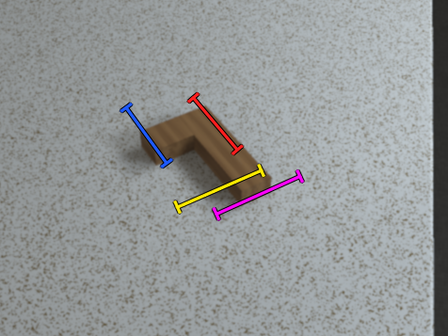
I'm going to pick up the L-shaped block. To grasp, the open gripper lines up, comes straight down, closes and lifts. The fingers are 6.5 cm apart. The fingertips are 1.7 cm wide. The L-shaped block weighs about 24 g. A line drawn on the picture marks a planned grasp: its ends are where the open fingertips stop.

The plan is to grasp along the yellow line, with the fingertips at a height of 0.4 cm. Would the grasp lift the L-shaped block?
Yes
